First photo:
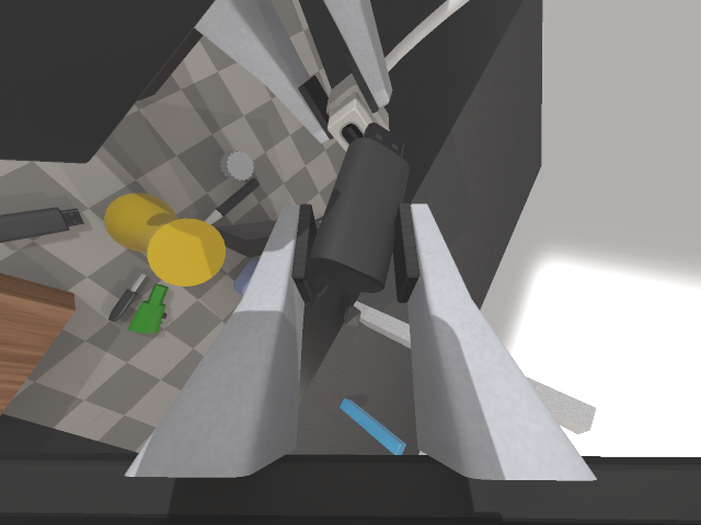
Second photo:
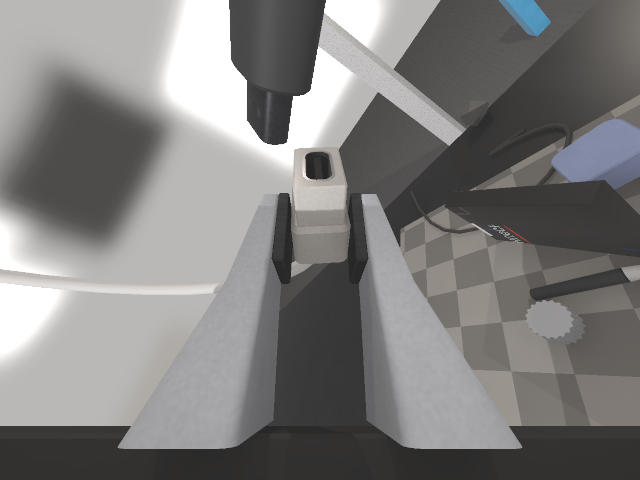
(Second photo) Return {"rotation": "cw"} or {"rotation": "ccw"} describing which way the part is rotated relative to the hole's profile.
{"rotation": "ccw"}
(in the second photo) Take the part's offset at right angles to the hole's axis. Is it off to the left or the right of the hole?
left
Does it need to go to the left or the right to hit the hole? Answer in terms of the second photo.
right
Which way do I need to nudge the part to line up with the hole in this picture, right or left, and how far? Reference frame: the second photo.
Right, 10.3 mm
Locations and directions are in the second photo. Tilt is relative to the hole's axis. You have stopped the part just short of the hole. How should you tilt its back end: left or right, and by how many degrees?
Left, 13°
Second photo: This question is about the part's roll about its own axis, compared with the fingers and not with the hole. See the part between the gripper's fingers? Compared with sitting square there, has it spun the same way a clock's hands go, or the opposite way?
It has spun the same way as a clock's hands, by 27°.
